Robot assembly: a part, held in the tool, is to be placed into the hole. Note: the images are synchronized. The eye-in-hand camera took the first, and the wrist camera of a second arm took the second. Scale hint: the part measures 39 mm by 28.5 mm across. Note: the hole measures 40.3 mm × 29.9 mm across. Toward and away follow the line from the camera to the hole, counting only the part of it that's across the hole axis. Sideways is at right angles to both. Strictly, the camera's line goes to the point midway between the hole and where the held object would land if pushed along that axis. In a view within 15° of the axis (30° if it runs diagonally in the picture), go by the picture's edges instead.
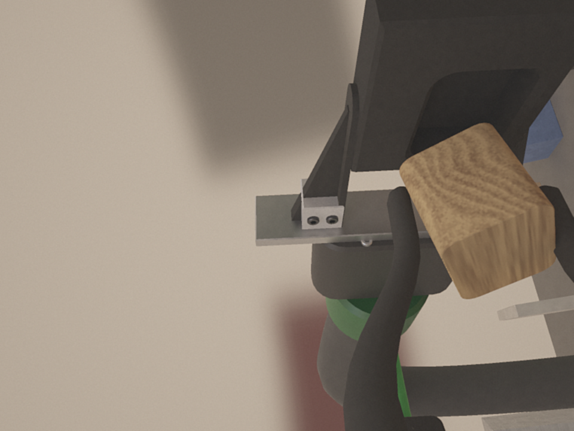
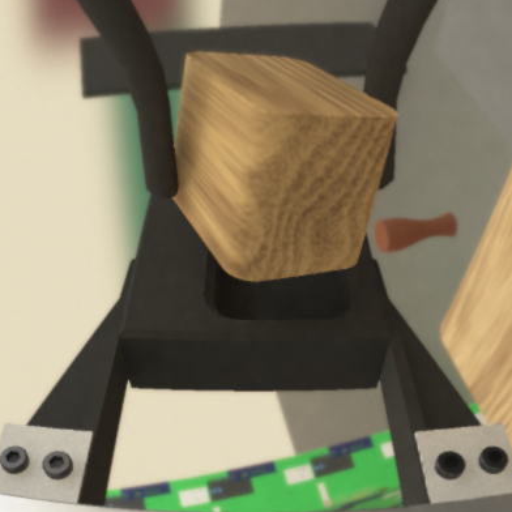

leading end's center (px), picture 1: (454, 178)
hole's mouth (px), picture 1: (469, 122)
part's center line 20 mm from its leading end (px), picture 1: (484, 228)
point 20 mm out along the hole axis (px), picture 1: (485, 177)
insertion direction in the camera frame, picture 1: [-0.05, -0.89, 0.46]
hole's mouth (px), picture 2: (280, 249)
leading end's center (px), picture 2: (258, 223)
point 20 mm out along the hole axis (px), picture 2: (283, 178)
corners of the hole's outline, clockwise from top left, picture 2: (220, 197), (334, 197), (355, 312), (211, 313)
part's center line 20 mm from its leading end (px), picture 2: (275, 131)
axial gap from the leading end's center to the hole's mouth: 14.7 mm
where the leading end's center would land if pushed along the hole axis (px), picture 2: (258, 274)
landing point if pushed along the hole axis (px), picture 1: (444, 140)

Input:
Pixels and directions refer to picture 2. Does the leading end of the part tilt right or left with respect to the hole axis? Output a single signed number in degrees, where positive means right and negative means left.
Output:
-9.1

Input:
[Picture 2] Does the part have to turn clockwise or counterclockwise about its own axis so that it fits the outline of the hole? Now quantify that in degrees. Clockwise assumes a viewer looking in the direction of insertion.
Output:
clockwise, 25.1°

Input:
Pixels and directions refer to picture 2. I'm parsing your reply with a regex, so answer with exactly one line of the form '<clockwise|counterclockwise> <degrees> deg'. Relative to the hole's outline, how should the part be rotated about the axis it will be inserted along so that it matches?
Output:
clockwise 25.1 deg

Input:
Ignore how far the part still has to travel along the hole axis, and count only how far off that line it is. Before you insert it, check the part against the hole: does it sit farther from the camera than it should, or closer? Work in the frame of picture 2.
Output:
Closer

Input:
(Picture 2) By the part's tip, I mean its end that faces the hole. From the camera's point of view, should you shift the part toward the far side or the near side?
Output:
The far side

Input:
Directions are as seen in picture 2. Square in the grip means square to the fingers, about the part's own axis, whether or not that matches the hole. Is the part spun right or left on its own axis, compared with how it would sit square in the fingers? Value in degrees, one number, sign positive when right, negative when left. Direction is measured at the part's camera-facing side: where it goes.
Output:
26.7

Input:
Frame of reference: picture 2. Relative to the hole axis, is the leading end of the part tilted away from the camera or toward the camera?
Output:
toward

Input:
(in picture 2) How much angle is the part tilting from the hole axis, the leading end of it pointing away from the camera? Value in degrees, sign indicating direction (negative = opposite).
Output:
-11.4

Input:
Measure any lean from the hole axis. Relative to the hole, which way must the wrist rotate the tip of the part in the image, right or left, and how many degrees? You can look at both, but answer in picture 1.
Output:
Right, 13.3 degrees
